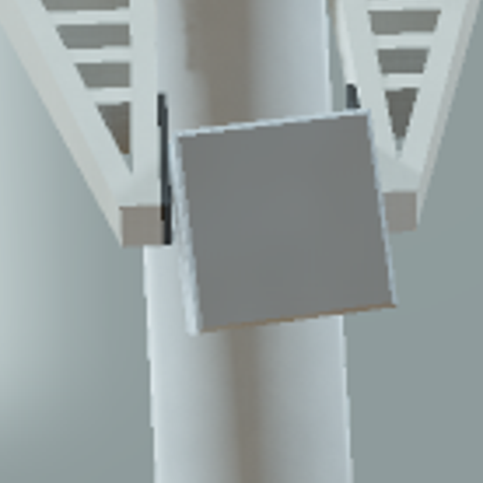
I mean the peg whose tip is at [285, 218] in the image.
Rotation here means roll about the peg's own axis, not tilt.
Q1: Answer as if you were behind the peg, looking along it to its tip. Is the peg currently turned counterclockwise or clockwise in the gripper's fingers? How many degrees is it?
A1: clockwise, 4.3°
